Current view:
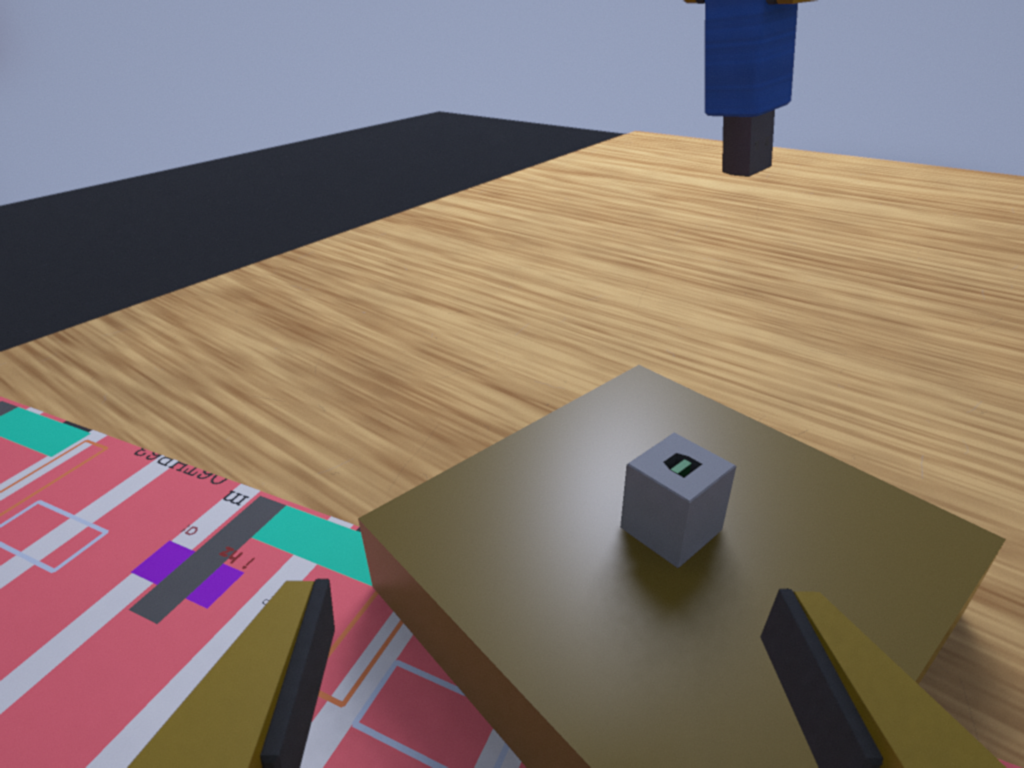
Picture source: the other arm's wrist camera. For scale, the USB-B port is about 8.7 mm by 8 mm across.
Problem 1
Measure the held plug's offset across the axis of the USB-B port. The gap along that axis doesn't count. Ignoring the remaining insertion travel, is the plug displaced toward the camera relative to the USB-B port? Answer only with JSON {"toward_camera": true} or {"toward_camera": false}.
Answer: {"toward_camera": false}
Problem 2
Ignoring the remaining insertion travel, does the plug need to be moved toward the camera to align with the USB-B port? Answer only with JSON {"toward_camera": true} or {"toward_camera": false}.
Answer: {"toward_camera": true}
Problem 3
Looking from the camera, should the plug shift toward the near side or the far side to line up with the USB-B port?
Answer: Near side
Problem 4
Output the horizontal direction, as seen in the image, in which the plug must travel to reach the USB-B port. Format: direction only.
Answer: left
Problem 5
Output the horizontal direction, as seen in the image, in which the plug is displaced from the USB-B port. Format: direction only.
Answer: right
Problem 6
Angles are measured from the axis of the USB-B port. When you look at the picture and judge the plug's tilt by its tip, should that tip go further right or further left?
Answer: The tip should go further left.
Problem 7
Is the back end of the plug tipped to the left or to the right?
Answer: left
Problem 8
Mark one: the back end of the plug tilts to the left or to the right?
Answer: left
